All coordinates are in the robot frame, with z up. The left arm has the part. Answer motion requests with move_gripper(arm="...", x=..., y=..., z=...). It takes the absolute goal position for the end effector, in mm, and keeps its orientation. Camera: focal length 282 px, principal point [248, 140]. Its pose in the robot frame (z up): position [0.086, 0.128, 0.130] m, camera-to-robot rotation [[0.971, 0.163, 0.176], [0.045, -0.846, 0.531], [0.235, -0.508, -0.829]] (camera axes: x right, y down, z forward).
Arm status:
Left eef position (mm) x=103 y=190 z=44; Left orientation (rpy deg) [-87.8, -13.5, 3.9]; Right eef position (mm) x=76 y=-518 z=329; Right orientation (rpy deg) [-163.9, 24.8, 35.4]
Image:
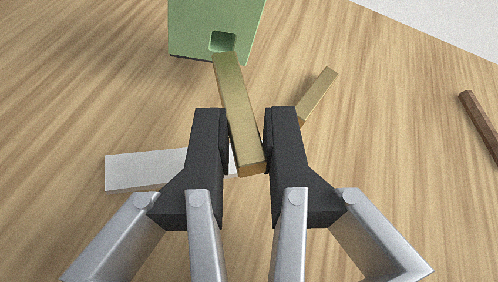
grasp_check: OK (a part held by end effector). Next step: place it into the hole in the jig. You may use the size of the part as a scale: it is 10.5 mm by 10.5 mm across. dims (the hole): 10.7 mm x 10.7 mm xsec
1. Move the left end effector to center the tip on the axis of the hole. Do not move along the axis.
move_gripper(arm="left", x=102, y=190, z=44)
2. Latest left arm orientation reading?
[-87.8, -13.5, 3.9]
